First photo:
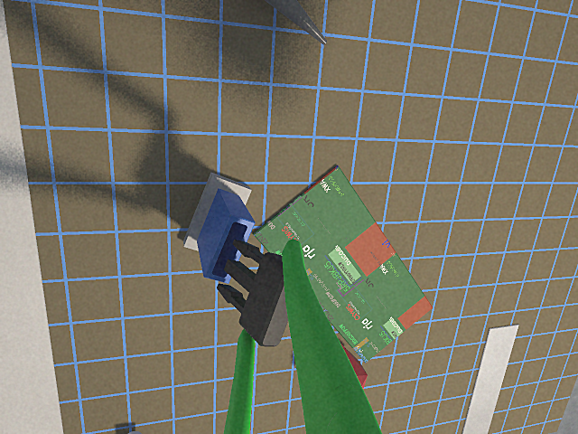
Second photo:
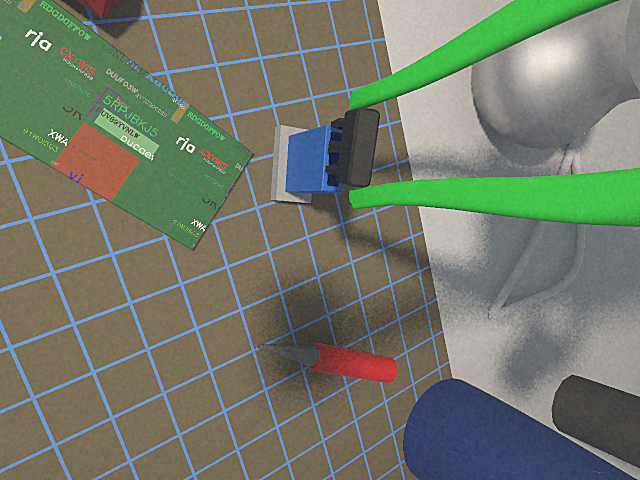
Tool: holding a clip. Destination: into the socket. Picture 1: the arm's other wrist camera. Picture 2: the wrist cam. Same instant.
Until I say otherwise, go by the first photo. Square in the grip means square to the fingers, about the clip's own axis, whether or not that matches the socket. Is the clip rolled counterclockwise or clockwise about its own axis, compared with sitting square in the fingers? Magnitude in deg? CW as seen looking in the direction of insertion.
Clockwise, 3.5 degrees

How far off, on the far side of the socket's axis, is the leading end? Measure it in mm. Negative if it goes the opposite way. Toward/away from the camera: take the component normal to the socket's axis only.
5.0

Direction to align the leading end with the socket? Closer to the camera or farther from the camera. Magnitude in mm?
Closer, 5.0 mm

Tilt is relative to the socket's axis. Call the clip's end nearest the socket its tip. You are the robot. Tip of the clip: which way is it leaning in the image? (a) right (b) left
b
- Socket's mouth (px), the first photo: x=229, y=250
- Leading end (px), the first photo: x=231, y=265
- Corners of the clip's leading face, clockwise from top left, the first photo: x=234, y=239, x=246, y=241, x=228, y=290, x=216, y=288
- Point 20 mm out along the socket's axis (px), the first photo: x=238, y=273
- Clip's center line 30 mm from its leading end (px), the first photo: x=270, y=298
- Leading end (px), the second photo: x=334, y=147
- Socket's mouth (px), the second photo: x=334, y=159
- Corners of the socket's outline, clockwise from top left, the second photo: x=330, y=131, x=342, y=133, x=338, y=187, x=326, y=185
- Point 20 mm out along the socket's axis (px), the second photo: x=361, y=155
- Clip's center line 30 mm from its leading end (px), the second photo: x=357, y=148
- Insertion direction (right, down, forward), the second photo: [-0.49, -0.08, 0.87]
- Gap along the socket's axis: 2.7 mm
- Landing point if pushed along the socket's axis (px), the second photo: x=331, y=147
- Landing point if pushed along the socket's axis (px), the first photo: x=230, y=262

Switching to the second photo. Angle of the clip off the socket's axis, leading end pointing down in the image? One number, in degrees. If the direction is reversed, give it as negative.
-3.9
